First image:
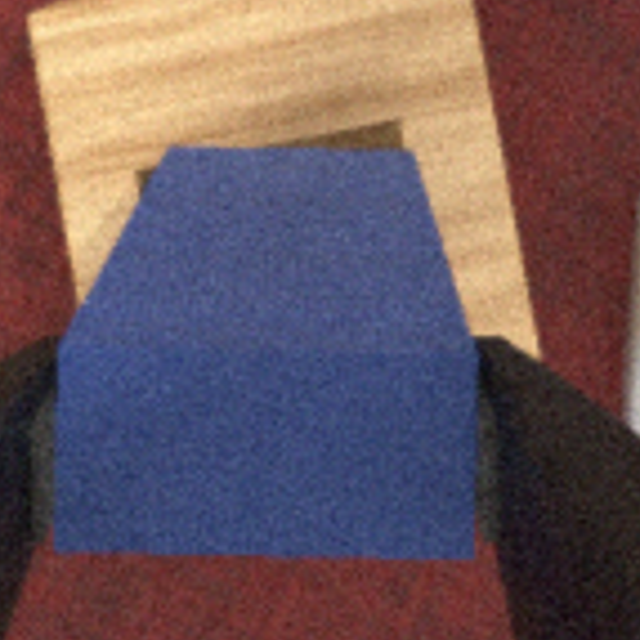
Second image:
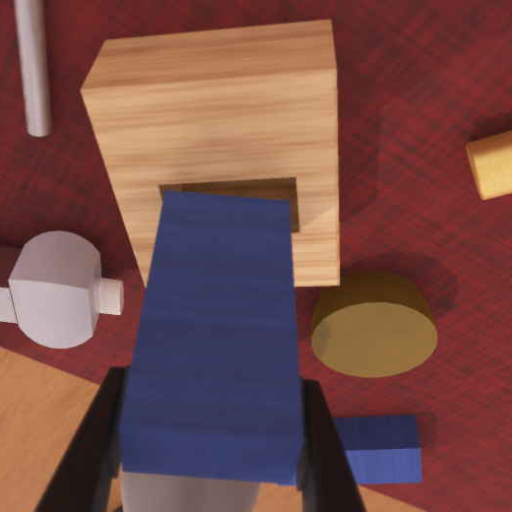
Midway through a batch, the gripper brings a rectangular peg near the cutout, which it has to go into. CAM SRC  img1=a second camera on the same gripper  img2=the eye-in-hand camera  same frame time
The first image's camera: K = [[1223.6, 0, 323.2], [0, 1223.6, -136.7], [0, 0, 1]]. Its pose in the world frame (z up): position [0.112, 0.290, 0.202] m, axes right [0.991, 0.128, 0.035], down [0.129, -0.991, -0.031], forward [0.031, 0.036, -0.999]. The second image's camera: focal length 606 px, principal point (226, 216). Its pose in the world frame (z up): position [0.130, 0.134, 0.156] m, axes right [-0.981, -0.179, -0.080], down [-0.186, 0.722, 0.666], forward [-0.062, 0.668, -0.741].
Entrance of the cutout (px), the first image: (280, 216)
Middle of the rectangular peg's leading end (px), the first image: (290, 207)
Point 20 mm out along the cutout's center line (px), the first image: (280, 257)
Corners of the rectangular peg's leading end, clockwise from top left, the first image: (168, 145), (413, 150), (411, 270), (166, 265)
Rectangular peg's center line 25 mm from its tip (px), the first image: (284, 267)
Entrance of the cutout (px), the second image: (230, 209)
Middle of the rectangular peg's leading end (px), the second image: (225, 218)
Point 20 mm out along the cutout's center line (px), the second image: (224, 260)
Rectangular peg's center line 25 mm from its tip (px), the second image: (220, 283)
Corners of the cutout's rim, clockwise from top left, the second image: (157, 184), (296, 177), (300, 232), (172, 238)
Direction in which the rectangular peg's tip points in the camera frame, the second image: [0.04, -0.65, 0.76]
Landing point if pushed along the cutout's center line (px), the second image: (225, 213)
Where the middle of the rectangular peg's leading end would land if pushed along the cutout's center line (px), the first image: (289, 204)
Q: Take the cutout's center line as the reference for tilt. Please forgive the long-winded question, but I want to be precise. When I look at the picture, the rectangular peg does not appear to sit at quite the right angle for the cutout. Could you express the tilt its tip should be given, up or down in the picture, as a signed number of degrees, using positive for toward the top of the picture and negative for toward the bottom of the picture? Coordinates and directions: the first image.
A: -2°
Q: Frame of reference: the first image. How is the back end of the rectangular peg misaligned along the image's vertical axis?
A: Tilted down
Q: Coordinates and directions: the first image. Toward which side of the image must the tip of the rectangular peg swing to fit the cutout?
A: Left
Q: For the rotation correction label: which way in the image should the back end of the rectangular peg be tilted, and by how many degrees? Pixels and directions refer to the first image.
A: Right, 2°
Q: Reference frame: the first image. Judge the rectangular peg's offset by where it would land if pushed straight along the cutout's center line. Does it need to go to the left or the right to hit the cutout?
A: left
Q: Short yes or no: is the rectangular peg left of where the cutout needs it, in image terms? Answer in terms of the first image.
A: No
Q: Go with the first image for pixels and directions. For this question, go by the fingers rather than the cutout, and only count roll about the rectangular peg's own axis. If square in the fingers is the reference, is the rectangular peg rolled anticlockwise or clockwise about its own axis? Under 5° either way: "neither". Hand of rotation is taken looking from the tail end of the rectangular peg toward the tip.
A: neither
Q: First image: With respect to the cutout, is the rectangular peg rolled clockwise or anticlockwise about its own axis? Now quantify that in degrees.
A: Clockwise, 12°
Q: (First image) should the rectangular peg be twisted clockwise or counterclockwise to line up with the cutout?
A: counterclockwise
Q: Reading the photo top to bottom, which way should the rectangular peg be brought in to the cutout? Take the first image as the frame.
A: Toward the bottom
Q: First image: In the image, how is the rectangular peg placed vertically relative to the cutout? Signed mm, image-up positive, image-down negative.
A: +1.7 mm
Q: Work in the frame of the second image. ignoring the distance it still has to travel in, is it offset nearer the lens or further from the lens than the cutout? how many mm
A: further from the lens, 1.8 mm
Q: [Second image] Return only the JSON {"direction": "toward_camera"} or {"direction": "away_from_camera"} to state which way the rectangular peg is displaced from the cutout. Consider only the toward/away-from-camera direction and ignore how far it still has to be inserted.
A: {"direction": "away_from_camera"}
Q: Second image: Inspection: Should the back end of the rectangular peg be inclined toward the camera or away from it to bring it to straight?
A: The back end should be inclined 2° away from the camera.
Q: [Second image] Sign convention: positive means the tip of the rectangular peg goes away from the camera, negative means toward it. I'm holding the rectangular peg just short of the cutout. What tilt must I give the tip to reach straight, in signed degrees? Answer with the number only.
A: -2
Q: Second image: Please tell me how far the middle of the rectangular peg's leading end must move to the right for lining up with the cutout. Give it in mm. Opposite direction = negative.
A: 1.2
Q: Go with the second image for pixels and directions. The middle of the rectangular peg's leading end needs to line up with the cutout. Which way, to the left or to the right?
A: Right
